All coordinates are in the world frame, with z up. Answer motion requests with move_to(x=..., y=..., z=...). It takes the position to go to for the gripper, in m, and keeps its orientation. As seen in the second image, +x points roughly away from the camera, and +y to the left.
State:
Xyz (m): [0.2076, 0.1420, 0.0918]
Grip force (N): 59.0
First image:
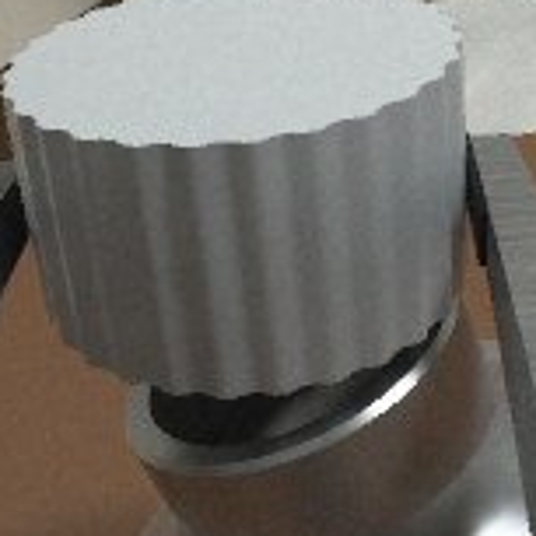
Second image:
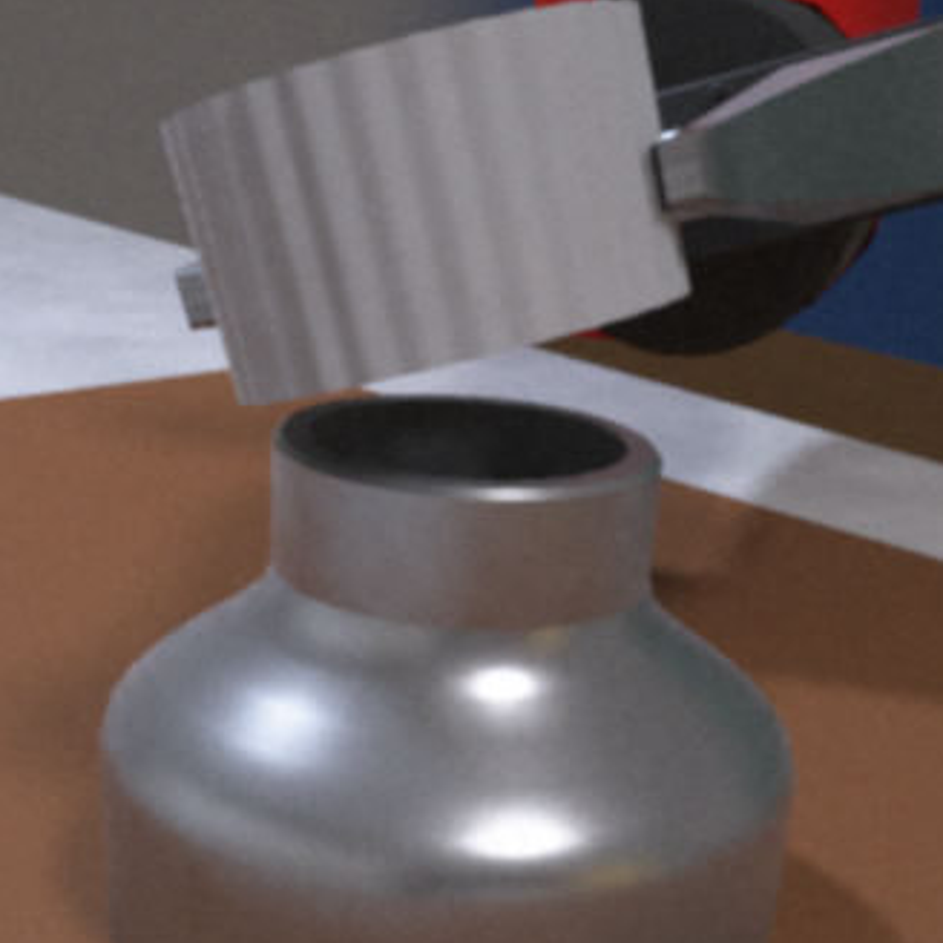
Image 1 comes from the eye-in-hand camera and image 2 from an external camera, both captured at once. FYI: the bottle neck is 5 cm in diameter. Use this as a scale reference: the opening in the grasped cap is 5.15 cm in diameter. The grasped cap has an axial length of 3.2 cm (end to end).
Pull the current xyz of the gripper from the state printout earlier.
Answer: [0.2076, 0.1420, 0.0918]
